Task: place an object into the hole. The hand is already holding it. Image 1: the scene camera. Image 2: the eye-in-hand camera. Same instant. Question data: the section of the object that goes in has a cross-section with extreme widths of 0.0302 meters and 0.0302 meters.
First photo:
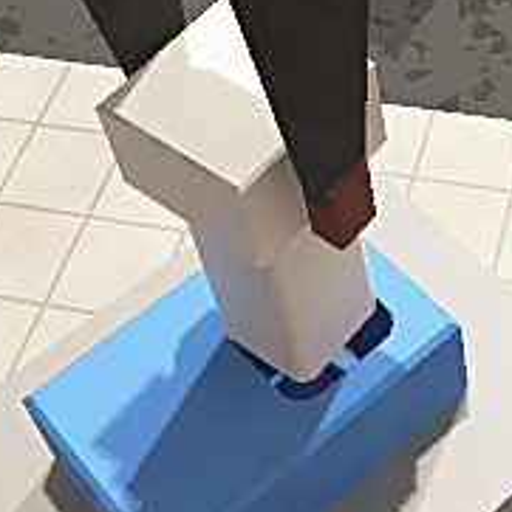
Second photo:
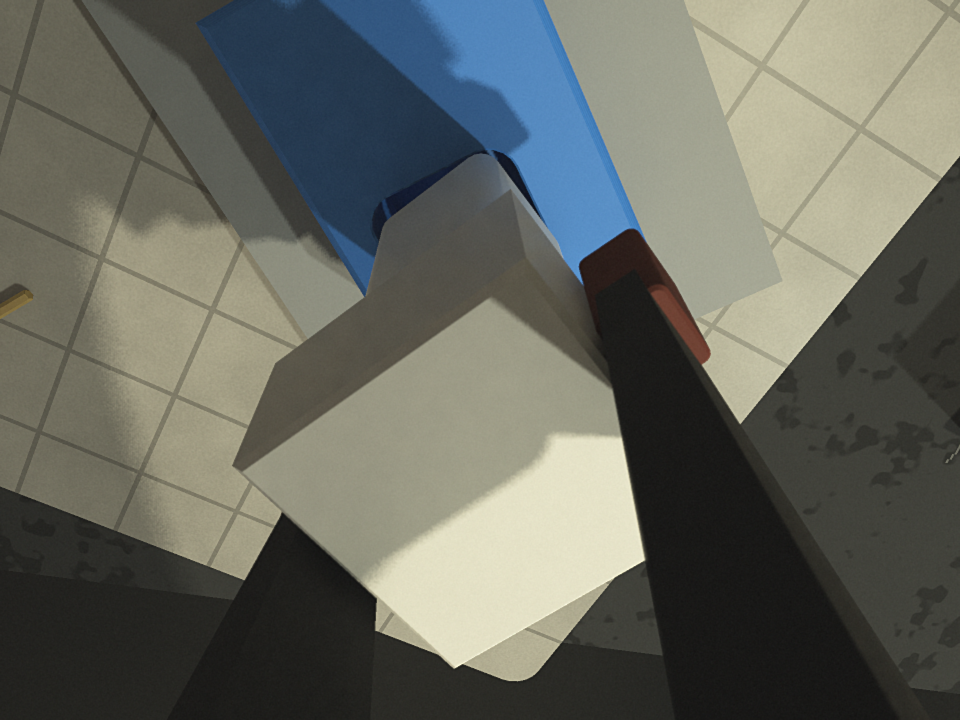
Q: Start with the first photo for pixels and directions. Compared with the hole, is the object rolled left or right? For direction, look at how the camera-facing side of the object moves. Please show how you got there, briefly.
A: Across its leading end, its midline runs from [260, 358] to [338, 274]
Matched to the hole, that would run from [253, 352] to [345, 279]
So it's rolled about 10° right
Answer: Right
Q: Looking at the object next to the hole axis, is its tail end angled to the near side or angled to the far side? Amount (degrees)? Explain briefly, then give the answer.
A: Leading end at [300, 315]
50 mm back along its center line: [267, 198]
If it were straight, that would be at [269, 200]
The difference has a component of 2.6 px to the far side
At about 3.39 px/mm, that's 2.6 / 3.39 = 0.8 mm
Its tail end leans asin(0.8 / 50) = 1° that way, so its leading end points to the near side
Answer: 1° to the far side
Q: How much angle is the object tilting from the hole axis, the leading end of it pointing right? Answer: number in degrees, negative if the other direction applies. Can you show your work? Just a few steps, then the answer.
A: Leading end at [300, 315]
50 mm back along its center line: [267, 198]
If it were straight, that would be at [269, 200]
The difference has a component of 1.7 px left
At about 4.36 px/mm, that's 1.7 / 4.36 = 0.4 mm
Its tail end leans asin(0.4 / 50) = 0° that way
Answer: 0
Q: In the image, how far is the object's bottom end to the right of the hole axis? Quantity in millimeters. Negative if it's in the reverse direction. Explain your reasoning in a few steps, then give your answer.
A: Leading end at [300, 315], hole at [309, 324]
Gap along the axis ≈ 3.6 mm
Pushed straight in, it lands at [302, 322]
Its miss has a component of 6.6 px left
Scale that way ≈ 3.92 px/mm
Offset = 6.6 / 3.92 = 1.7 mm
Answer: -1.7
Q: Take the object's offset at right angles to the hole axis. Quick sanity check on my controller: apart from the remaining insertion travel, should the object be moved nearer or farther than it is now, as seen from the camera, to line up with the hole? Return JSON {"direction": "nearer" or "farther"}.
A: {"direction": "nearer"}
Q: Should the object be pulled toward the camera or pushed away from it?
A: pulled
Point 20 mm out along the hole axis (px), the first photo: [298, 281]
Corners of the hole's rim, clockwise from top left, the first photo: [216, 324], [320, 245], [403, 323], [298, 410]
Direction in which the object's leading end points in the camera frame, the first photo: [0.06, 0.71, 0.70]
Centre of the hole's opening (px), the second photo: [467, 244]
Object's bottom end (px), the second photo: [471, 242]
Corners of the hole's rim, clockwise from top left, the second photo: [360, 211], [502, 139], [568, 276], [435, 338]
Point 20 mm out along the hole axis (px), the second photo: [466, 278]
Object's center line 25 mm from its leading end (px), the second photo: [473, 286]
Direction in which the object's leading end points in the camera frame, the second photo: [-0.03, -0.46, 0.89]
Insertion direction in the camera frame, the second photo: [-0.01, -0.46, 0.89]
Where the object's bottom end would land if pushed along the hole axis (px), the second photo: [471, 237]
